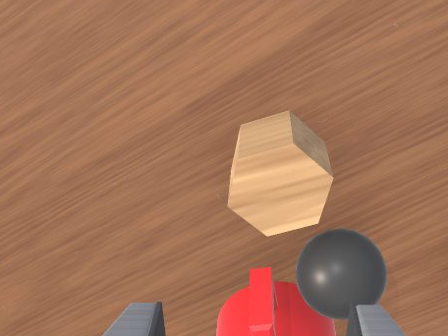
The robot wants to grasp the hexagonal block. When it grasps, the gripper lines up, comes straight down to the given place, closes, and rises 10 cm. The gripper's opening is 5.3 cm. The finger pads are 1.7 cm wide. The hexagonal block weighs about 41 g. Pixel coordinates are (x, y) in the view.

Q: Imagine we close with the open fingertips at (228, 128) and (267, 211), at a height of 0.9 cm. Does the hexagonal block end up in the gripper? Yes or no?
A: Yes
